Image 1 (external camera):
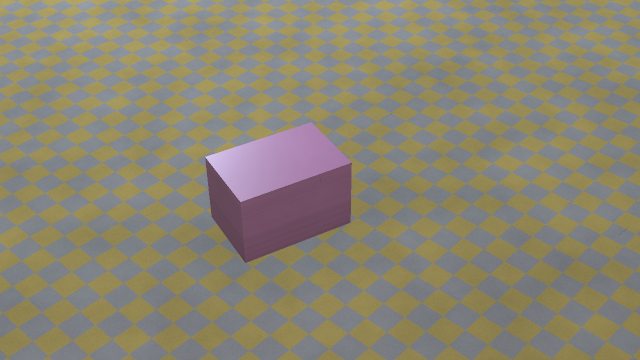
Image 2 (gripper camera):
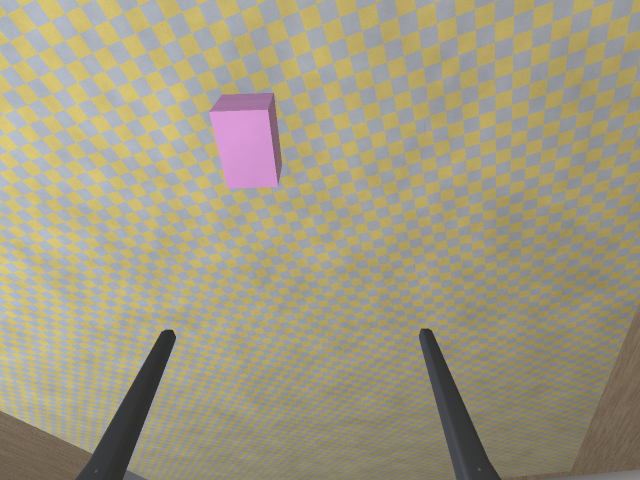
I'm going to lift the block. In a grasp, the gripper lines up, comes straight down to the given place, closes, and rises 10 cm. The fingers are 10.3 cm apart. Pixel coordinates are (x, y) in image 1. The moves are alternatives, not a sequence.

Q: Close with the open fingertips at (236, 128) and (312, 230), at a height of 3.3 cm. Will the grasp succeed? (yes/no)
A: yes

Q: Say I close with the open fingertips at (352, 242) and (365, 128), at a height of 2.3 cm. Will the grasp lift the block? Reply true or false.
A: false

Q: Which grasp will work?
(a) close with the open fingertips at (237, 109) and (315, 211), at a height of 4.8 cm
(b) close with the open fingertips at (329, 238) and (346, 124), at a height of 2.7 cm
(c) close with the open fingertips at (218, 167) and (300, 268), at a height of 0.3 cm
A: (c)

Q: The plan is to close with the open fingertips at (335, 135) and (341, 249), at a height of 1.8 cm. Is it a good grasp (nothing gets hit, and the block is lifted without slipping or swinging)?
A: No.

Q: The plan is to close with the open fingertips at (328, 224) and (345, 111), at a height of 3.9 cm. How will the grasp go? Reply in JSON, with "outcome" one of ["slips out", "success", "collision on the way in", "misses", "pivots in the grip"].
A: {"outcome": "slips out"}

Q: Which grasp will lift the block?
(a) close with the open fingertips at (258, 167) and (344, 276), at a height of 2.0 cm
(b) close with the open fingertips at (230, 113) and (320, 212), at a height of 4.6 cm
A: (a)
